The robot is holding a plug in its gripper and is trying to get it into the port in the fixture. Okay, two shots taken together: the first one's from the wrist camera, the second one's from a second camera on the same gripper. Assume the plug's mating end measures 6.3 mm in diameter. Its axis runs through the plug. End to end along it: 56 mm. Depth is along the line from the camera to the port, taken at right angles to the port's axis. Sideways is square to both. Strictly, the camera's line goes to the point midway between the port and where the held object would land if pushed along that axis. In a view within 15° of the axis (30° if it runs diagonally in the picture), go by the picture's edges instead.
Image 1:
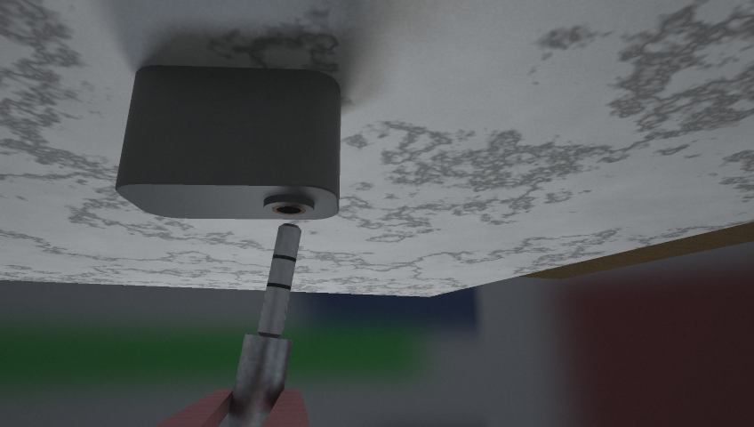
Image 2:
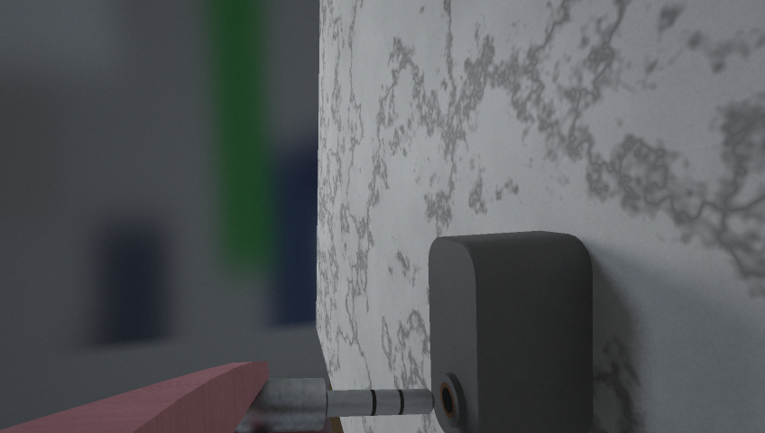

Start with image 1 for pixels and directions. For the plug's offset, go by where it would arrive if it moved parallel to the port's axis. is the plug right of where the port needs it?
yes

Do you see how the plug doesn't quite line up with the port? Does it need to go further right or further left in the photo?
It needs to go further left.

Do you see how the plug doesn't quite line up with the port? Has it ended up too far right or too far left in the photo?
It's ended up too far right.

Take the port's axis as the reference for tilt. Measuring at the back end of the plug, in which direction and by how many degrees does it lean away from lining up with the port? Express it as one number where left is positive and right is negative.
+8°

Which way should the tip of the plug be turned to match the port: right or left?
Left

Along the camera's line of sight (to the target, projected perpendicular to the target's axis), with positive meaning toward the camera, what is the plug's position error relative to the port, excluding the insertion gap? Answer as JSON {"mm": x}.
{"mm": -1.8}

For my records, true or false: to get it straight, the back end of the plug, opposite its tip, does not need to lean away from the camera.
True

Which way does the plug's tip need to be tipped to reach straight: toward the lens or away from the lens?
Away from the lens, by 2°.

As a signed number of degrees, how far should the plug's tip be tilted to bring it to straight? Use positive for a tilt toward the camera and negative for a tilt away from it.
-2°
